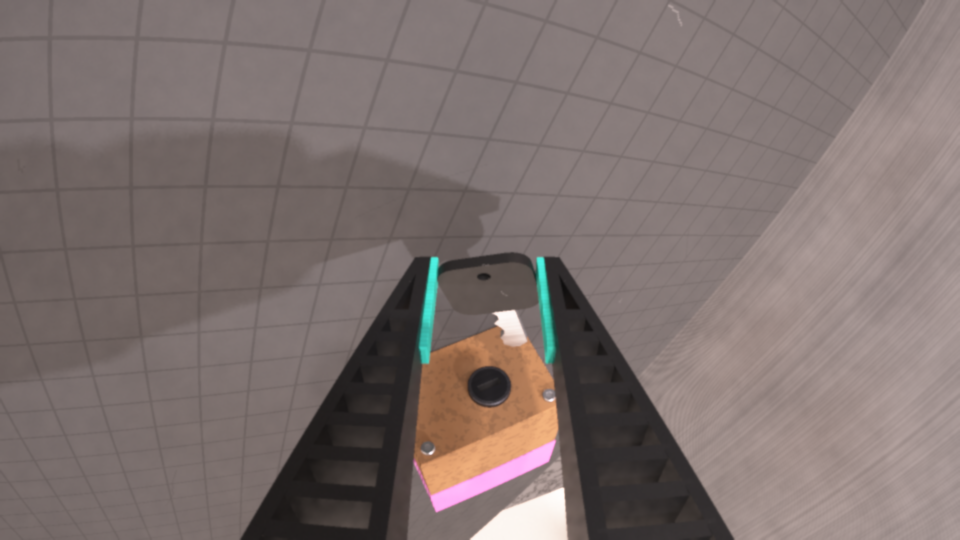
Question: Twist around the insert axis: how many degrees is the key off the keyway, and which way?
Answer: 26°, clockwise
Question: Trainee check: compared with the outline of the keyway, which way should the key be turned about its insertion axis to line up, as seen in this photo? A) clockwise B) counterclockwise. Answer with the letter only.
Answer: B
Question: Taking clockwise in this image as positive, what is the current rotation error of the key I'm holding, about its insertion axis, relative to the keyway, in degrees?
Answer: +26°
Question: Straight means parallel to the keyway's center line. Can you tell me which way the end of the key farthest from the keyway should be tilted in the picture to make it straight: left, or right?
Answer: Right
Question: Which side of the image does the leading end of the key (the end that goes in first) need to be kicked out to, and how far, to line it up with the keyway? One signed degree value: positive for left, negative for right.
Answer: 13°
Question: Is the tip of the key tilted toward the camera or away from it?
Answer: away
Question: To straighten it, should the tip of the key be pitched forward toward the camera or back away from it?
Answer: The tip should be pitched forward toward the camera.
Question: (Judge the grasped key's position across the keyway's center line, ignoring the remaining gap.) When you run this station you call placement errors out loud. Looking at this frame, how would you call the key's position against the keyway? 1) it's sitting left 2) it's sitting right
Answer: 2
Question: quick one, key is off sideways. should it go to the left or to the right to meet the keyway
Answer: to the left
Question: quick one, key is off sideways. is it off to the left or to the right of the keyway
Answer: to the right
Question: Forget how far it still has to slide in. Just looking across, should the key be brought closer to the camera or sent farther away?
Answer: closer
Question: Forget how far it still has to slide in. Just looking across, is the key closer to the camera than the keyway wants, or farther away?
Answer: farther away
